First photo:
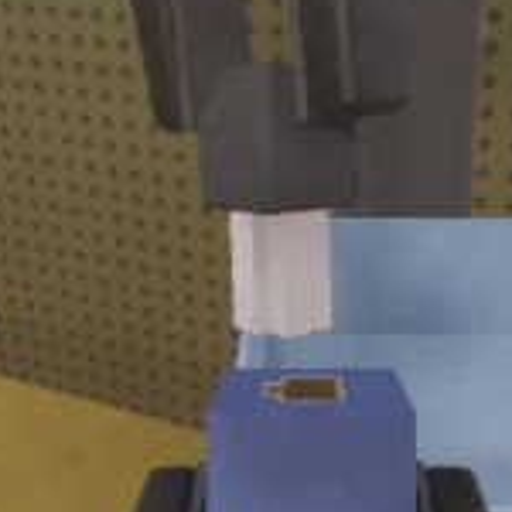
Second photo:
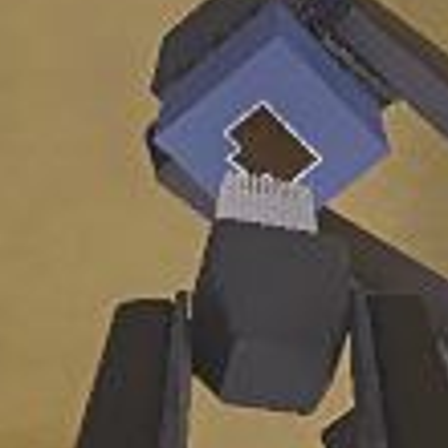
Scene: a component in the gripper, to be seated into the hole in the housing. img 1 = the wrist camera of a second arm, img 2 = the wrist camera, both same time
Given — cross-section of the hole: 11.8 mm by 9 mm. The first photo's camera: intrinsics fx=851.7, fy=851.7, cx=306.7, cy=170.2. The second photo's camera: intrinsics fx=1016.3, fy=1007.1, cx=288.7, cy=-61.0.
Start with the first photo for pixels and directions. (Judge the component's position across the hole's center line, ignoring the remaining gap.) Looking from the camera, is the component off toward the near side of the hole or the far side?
Near side
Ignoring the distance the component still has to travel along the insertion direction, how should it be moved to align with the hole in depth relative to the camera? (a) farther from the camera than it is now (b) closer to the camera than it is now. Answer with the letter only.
a
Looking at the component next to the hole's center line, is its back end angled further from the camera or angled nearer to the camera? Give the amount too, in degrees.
Nearer, 5 degrees
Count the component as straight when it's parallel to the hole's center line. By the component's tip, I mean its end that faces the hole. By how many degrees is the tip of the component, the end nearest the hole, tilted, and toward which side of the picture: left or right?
2° to the right
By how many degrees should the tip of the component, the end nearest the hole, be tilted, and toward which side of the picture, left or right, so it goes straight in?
2° to the left
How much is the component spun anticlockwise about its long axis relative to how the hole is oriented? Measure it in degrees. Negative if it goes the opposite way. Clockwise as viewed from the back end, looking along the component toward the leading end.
35
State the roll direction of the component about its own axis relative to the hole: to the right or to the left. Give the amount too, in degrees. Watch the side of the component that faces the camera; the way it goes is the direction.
Right, 35 degrees
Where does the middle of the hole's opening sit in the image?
[311, 388]
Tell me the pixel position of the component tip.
[283, 325]
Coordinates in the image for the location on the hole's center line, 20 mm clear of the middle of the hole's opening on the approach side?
[311, 230]
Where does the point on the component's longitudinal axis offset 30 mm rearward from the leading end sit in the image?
[274, 84]
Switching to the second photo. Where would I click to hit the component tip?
[262, 197]
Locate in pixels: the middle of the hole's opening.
[272, 146]
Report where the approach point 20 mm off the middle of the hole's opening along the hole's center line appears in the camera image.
[275, 221]
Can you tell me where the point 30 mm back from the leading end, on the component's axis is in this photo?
[274, 362]
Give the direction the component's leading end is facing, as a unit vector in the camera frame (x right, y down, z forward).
[-0.07, -0.35, 0.93]
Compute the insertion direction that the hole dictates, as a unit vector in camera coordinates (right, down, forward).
[-0.03, -0.27, 0.96]
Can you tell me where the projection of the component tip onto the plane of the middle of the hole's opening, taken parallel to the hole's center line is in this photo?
[261, 168]
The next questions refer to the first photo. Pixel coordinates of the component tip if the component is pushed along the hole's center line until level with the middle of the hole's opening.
[283, 391]
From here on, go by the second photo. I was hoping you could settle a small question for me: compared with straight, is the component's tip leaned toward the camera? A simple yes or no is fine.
Yes
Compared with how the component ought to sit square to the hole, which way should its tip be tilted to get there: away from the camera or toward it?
Away from the camera
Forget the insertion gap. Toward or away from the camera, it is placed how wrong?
Too far away from the camera
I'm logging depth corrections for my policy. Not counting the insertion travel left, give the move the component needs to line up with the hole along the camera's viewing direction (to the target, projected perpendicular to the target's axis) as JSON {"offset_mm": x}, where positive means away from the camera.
{"offset_mm": -3.5}
